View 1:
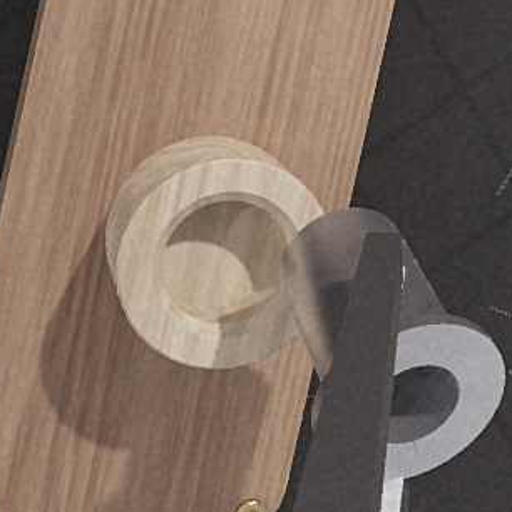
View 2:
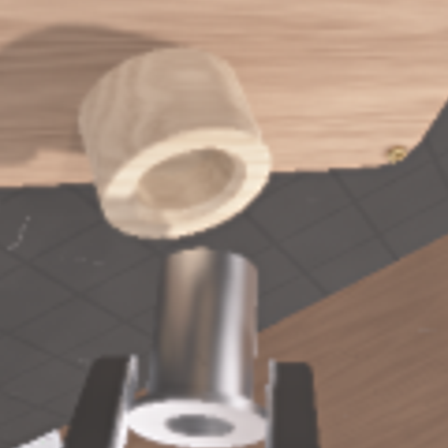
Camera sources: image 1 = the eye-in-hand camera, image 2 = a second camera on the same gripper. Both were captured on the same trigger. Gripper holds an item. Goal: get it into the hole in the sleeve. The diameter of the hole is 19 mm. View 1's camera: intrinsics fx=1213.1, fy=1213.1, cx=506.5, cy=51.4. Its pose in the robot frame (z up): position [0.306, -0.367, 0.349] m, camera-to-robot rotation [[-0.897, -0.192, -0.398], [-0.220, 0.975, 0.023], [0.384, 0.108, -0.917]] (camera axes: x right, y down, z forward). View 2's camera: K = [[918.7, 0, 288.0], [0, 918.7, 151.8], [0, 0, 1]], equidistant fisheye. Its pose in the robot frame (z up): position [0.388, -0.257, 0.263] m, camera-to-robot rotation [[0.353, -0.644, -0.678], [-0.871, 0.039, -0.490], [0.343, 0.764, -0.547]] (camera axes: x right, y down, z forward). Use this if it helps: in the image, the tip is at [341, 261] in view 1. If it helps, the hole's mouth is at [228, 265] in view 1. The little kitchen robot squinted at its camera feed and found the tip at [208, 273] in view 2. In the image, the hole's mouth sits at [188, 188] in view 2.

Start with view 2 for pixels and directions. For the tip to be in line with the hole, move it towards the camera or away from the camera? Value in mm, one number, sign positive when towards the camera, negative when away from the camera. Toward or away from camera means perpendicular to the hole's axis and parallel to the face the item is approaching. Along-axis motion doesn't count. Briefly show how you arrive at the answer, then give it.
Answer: View 2: tip at [208, 273], hole at [188, 188]
View 1: tip at [341, 261], hole at [228, 265]
Let g be the gap along the axis, d the offset away from view 2's camera, and s the offset to the right in view 2
s ≈ -1.8 mm
In view 2 it looks 16.5 mm out along the axis: 0.83 g + 0.55 d = 16.5
In view 1 it looks 13.6 mm across the axis (right is positive): 0.97 d + 0.26 s = 13.6
Solving: g = 10.3 mm, d = 14.5 mm
=> 14.5

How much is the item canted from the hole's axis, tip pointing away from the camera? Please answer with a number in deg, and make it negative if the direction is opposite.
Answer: 2

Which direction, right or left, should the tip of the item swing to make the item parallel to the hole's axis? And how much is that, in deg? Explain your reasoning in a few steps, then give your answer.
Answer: Tip at [208, 273]
30 mm back along its center line: [198, 423]
If it were straight, that would be at [260, 414]
The difference has a component of 61.0 px left
At about 5.7 px/mm, that's 61.0 / 5.7 = 10.7 mm
Its back end leans asin(10.7 / 30) = 21° that way, so its tip points right
=> 21° left
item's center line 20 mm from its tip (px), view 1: [386, 350]
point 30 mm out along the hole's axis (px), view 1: [270, 329]
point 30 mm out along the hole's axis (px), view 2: [240, 330]
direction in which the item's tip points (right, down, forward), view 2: [0.02, -0.81, 0.59]
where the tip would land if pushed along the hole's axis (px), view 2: [193, 230]
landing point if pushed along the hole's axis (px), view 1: [324, 244]
